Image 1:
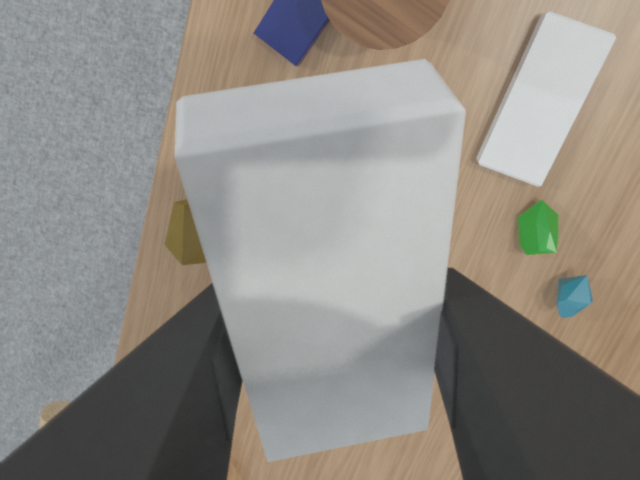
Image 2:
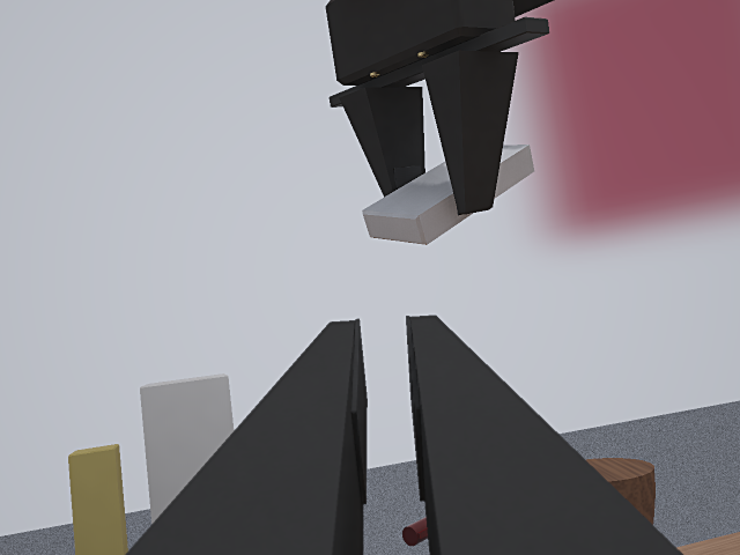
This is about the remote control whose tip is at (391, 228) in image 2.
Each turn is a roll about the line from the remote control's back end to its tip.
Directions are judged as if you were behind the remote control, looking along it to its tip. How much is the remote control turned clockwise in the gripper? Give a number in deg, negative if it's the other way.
-9

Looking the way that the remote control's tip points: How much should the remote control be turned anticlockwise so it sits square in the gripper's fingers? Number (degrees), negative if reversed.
-9
